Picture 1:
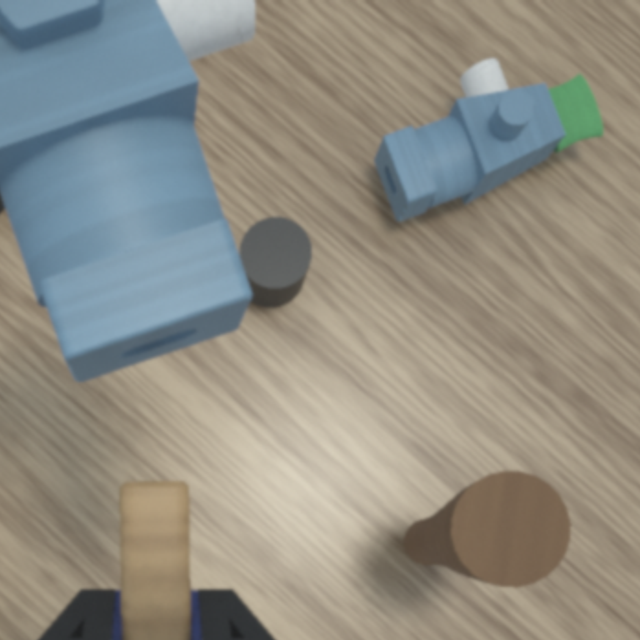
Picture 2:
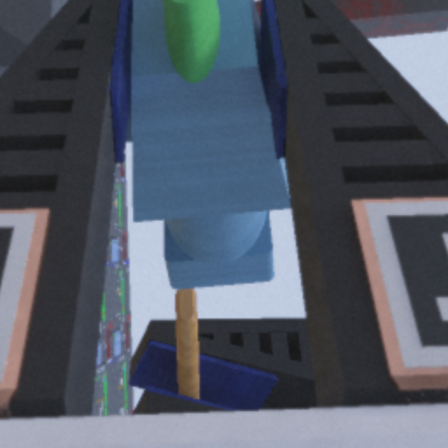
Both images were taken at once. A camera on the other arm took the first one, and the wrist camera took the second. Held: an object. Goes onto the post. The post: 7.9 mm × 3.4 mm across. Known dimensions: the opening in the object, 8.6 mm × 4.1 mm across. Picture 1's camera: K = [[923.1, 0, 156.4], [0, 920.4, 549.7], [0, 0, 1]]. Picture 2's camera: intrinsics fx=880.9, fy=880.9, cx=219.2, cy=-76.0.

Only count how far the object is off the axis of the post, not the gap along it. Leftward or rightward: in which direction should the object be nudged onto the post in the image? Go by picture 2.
Leftward

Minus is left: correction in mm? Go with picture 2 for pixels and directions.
-5.4 mm

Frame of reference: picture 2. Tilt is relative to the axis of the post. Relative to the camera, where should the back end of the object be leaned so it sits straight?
Away from the camera

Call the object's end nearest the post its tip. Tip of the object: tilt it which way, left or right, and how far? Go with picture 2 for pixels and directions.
4° to the left

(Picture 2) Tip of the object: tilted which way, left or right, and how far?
4° to the right

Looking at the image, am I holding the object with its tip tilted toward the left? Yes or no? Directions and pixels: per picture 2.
No

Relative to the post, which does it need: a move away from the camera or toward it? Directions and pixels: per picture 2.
toward
